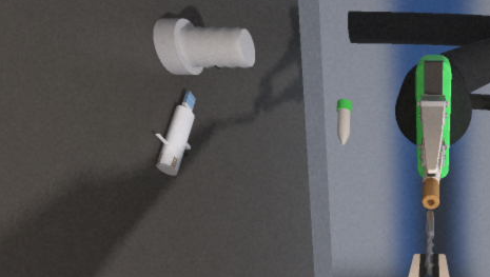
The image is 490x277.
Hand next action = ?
Swing the held workpiece's rear end 19 deg away from the camera, pivoting on its leading end. Shift the held workpiece 4.0 mm toward the camera. Then slide it straight in.

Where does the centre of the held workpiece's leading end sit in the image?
(430, 213)

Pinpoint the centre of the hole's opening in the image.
(430, 202)

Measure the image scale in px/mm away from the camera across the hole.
1.6

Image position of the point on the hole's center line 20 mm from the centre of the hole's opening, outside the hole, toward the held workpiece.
(430, 227)

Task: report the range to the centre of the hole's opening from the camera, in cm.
19.5 cm

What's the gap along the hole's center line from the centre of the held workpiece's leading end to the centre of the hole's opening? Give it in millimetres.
4.1 mm

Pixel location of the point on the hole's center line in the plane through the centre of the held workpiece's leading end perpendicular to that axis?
(430, 207)

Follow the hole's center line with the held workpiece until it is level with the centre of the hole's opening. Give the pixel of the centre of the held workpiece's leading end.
(430, 208)
